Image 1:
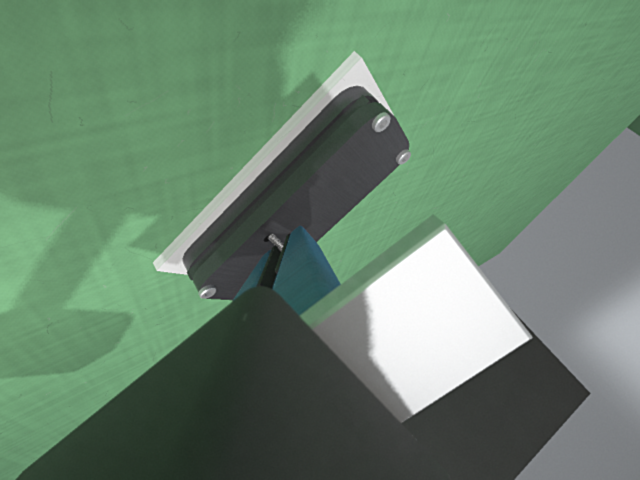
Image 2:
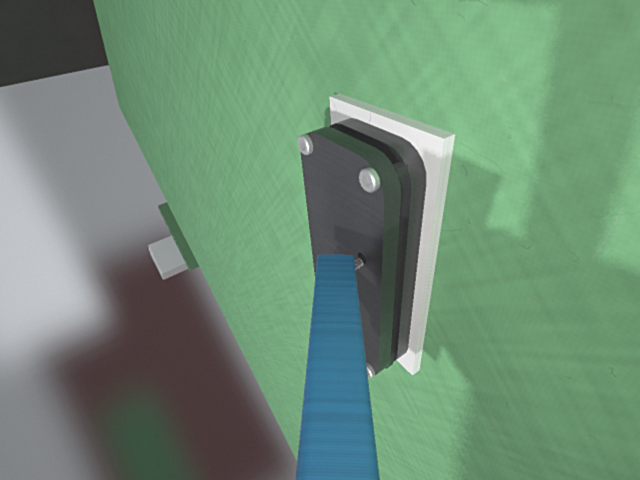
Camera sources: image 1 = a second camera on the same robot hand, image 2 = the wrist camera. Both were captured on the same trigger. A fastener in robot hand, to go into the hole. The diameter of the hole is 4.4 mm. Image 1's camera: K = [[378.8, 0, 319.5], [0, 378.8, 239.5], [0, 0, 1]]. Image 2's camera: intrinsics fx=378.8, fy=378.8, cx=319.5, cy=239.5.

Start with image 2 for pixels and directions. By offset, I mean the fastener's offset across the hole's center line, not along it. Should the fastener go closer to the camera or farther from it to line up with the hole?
Closer
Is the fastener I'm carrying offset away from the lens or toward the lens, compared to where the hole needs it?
It's offset away from the lens.
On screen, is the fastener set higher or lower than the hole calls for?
lower
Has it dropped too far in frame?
Yes
